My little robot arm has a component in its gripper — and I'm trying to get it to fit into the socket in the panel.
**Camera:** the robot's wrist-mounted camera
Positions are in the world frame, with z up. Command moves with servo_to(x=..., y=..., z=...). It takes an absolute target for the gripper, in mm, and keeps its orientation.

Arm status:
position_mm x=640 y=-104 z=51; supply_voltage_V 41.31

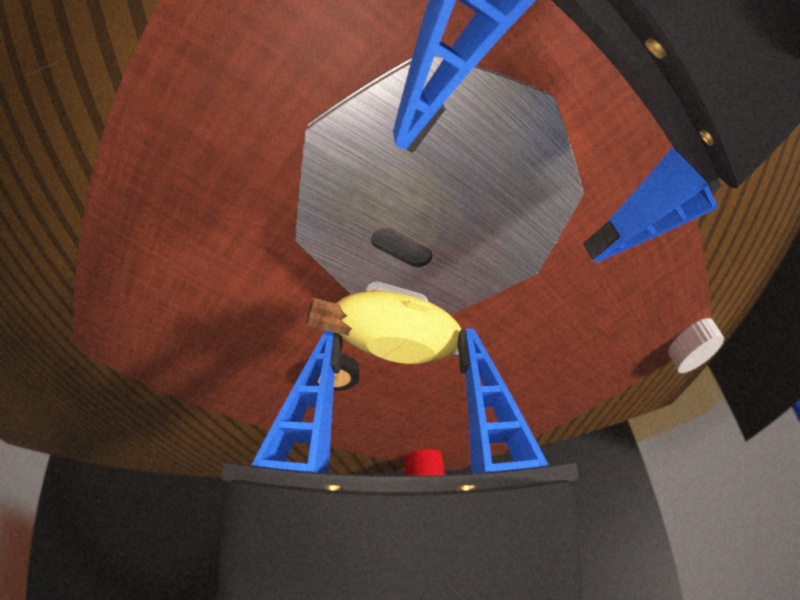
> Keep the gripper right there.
servo_to(x=640, y=-104, z=51)
